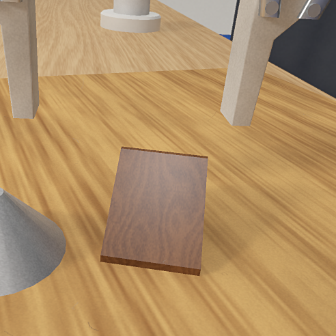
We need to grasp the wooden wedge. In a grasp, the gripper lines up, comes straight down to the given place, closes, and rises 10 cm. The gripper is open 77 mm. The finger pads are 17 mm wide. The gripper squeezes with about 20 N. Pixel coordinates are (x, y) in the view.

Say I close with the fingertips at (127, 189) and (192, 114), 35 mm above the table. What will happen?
The fingers miss it, and close on air.
